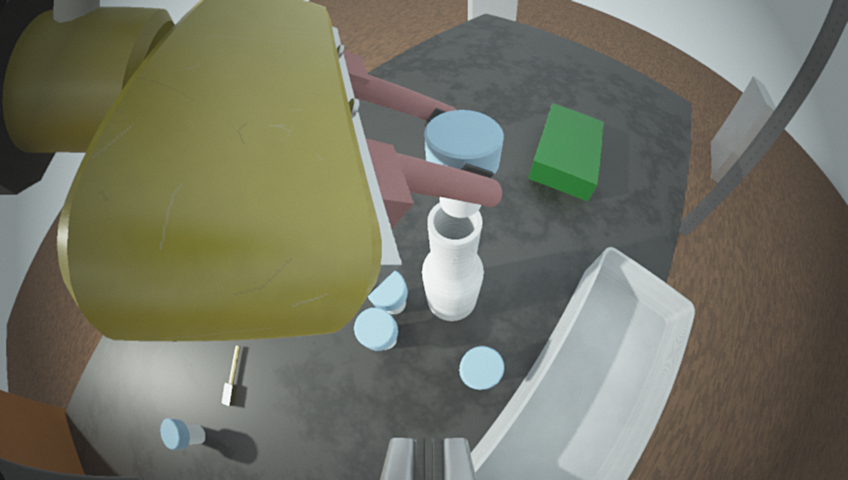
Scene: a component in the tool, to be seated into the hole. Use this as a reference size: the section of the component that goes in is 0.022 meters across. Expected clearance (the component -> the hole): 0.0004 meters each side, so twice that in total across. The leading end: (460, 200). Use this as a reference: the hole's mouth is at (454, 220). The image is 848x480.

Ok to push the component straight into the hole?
No. Tilt the component's tail end 3 deg toward the camera, pivoting on its leading end. Shift the component 2.6 mm left and 4.4 mm toward the camera. Then guide it straight in.
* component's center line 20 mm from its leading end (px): (462, 172)
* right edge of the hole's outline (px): (476, 221)
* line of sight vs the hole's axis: 33 deg
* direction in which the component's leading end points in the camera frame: [0.05, 0.52, 0.85]
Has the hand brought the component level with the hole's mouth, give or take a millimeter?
no
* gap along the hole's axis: 11.7 mm
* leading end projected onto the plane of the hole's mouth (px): (460, 214)
